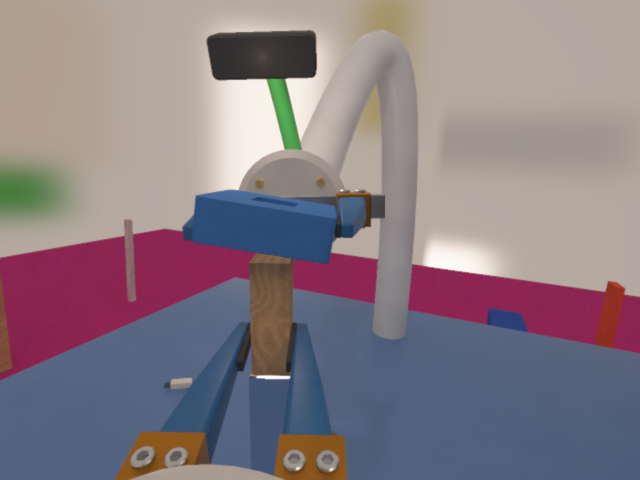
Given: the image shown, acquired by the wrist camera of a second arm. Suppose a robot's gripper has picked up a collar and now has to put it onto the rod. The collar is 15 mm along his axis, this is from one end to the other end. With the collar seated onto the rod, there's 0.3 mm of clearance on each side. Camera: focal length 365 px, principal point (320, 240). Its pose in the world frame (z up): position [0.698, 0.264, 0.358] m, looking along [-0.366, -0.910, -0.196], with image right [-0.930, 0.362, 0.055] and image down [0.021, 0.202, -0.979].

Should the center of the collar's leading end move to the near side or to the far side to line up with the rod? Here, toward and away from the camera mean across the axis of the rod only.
Far side
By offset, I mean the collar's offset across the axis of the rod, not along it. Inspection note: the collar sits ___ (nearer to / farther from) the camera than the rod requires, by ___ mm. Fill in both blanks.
Nearer to, 6 mm
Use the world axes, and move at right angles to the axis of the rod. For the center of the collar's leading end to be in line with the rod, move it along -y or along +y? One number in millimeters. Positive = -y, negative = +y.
6
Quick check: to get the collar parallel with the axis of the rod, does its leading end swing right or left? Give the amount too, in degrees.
8.3° right
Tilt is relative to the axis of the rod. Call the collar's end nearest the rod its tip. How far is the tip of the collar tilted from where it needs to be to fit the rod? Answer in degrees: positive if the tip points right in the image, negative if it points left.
-8.3°
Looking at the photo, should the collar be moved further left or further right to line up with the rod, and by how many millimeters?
Further right, 1 mm
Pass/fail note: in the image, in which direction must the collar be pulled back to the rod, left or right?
Right
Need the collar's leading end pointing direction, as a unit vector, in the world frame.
[0.10, -0.03, -0.99]
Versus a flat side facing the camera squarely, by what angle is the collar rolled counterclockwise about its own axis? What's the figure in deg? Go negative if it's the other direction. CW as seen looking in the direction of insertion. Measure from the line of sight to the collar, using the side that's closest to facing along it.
-7.4
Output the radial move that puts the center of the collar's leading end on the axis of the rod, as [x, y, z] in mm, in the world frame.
[-2.0, -5.6, 0.0]
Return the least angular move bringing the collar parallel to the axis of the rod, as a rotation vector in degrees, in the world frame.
[3, 8, 0]
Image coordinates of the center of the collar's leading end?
(270, 240)
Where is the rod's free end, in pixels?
(272, 258)
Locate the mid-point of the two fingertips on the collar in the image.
(267, 232)
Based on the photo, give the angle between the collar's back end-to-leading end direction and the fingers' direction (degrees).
89.4
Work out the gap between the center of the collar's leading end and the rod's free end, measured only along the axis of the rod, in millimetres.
8
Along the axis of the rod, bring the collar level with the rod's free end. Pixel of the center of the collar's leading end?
(270, 262)
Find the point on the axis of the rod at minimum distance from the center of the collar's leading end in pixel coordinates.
(271, 237)
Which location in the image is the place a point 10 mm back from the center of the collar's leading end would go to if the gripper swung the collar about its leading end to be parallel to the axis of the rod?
(270, 214)
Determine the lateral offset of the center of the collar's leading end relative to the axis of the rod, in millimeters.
6
